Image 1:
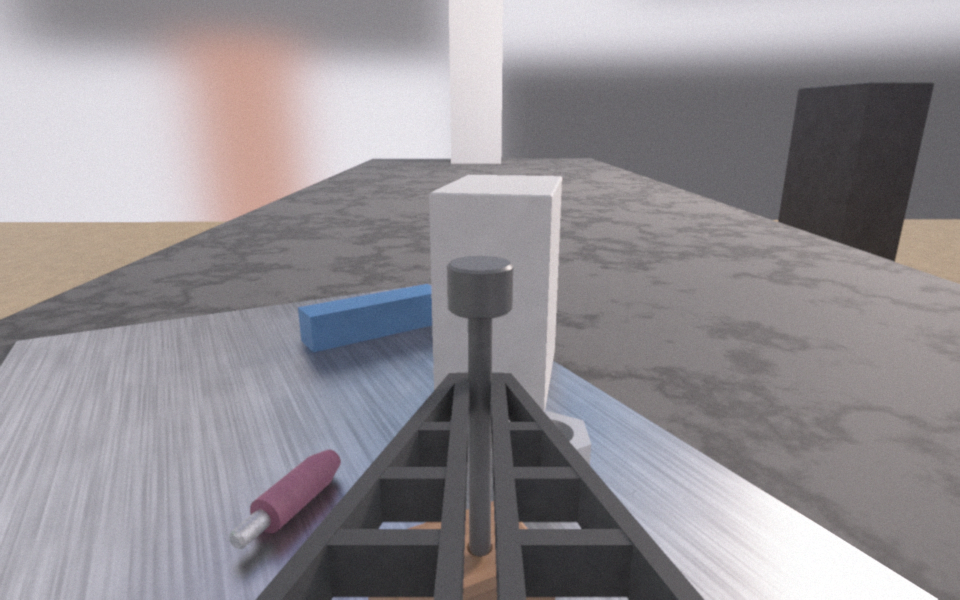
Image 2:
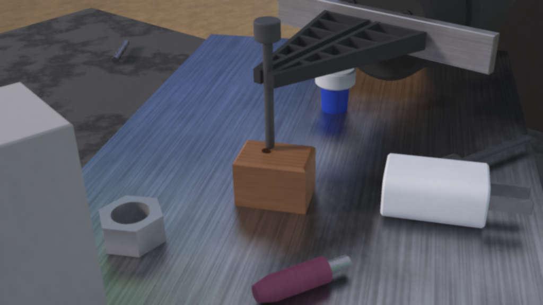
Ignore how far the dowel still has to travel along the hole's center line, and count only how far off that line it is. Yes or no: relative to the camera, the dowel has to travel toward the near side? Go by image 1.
No
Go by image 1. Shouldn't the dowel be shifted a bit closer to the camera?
No
